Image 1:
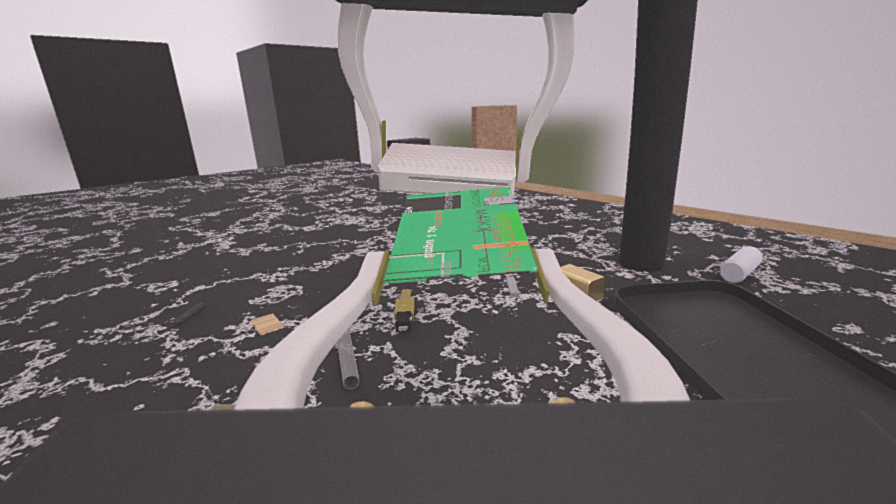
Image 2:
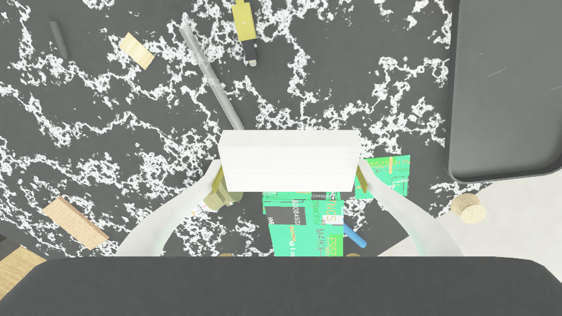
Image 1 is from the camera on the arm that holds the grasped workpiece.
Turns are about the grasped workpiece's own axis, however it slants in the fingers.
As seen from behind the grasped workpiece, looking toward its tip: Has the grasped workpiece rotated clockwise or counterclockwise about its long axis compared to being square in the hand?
counterclockwise
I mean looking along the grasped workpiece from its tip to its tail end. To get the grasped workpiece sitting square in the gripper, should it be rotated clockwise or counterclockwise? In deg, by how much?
counterclockwise, 4 degrees
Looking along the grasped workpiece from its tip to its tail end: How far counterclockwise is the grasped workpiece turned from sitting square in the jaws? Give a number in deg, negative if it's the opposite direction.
-4
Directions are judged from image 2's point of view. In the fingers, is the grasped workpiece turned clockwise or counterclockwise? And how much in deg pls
clockwise, 4 degrees
